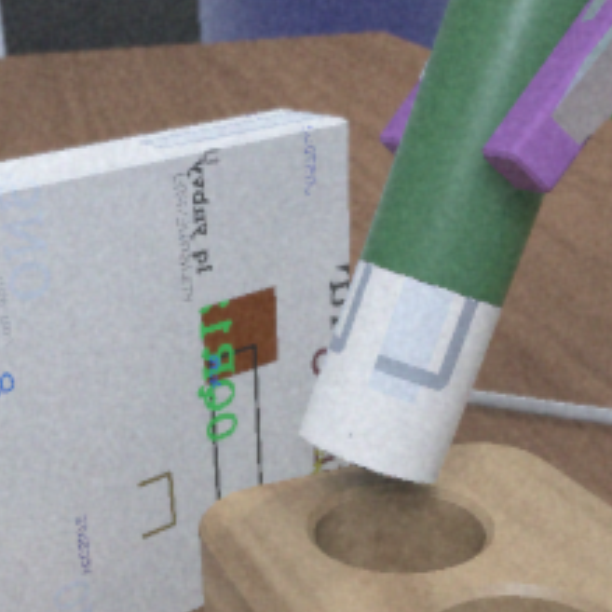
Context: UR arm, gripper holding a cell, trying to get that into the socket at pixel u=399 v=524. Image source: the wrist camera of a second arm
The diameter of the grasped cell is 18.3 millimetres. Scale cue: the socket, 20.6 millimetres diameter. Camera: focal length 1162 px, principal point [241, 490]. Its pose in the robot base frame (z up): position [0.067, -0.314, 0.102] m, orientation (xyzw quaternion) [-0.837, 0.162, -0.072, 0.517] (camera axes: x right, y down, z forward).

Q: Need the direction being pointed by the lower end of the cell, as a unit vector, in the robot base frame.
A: [-0.41, -0.09, -0.91]
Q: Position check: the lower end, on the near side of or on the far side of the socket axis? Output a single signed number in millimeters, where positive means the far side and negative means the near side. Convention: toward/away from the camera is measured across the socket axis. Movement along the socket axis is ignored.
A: 8.6
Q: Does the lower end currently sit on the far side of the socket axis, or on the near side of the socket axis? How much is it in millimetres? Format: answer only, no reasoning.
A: far side, 8.6 mm
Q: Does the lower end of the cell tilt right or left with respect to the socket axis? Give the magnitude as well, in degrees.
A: left, 19°
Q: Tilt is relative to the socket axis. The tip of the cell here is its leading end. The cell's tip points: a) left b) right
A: a
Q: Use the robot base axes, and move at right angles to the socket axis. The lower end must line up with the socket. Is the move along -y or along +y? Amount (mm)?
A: -y, 9.5 mm
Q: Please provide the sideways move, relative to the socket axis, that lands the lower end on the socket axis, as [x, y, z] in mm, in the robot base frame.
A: [-0.3, -9.5, 0.0]
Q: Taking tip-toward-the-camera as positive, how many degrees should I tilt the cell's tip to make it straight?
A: -16 degrees
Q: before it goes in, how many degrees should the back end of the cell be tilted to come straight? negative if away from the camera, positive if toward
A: +16°
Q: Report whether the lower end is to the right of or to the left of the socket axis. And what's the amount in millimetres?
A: left, 4.1 mm
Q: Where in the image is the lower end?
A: [366, 458]
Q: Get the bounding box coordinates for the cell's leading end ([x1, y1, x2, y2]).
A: [298, 432, 435, 486]
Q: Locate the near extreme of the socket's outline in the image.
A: [400, 568]
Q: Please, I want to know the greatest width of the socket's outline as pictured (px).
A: 172 px
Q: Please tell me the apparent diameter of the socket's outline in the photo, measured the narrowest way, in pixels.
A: 82 px
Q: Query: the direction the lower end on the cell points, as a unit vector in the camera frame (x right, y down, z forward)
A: [-0.31, 0.92, 0.22]
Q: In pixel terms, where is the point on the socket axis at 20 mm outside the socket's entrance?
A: [402, 369]
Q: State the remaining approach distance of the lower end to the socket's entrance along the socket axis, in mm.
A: 4.7 mm
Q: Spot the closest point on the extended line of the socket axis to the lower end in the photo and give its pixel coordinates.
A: [400, 490]
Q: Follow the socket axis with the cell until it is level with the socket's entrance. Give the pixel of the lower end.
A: [366, 491]
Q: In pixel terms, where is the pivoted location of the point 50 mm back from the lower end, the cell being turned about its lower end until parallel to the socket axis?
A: [367, 33]
